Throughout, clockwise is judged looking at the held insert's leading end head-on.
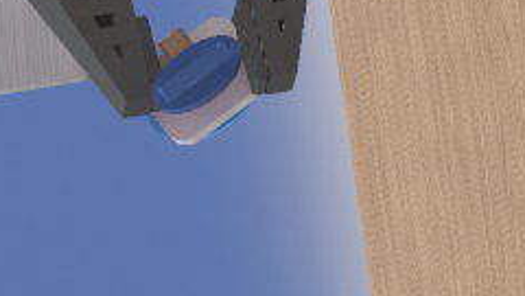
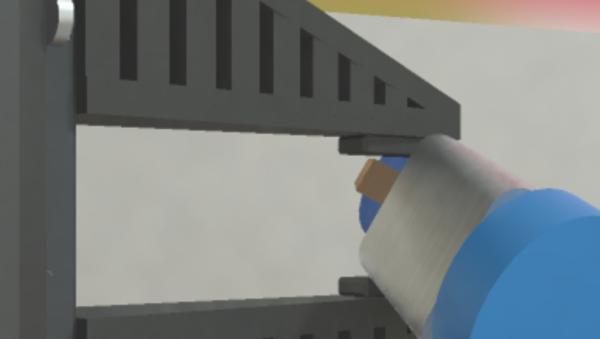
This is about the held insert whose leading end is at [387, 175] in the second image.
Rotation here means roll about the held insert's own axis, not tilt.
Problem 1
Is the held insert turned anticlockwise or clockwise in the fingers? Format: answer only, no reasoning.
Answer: Anticlockwise

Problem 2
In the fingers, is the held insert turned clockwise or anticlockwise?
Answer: Anticlockwise
